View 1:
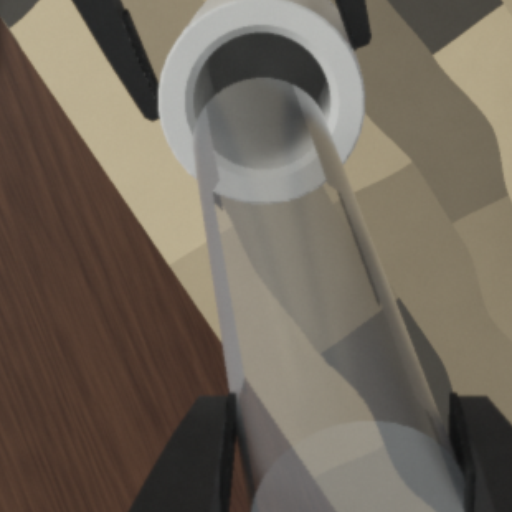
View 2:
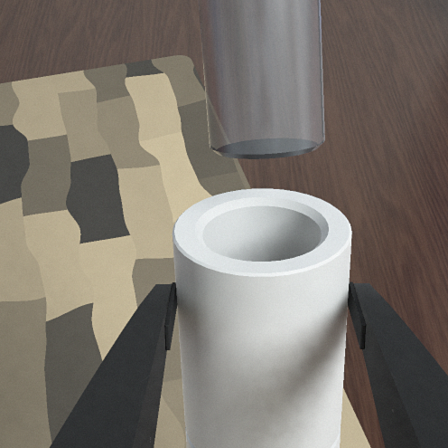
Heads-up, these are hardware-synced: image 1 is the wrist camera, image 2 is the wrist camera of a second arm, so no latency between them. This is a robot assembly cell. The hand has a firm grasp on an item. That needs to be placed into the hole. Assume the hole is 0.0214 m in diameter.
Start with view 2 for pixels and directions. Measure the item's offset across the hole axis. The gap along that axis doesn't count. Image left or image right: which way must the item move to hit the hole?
Image left
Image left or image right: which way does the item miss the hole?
Image right
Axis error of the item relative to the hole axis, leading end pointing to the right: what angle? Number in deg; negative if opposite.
3
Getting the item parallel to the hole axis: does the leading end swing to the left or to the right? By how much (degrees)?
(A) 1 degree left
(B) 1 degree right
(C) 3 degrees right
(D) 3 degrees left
D
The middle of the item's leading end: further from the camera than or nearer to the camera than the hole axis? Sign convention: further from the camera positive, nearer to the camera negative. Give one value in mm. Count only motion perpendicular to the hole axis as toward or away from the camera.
3.4
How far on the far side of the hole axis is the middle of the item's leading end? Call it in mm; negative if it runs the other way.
3.4
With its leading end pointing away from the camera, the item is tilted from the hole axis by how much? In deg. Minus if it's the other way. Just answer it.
-12
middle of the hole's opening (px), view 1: [261, 102]
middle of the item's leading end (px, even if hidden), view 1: [260, 141]
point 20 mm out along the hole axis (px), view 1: [258, 123]
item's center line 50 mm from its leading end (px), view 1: [300, 290]
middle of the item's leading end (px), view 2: [267, 148]
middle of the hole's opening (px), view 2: [261, 227]
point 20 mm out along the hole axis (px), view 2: [261, 121]
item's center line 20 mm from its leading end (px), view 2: [260, 28]
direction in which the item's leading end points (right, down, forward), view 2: [0.06, 0.95, 0.32]
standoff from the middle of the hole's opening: 13.8 mm
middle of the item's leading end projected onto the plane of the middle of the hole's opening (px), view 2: [267, 218]
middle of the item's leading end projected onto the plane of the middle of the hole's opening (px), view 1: [262, 126]
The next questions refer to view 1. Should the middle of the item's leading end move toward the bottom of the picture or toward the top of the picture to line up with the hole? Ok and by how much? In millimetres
up, 3.6 mm
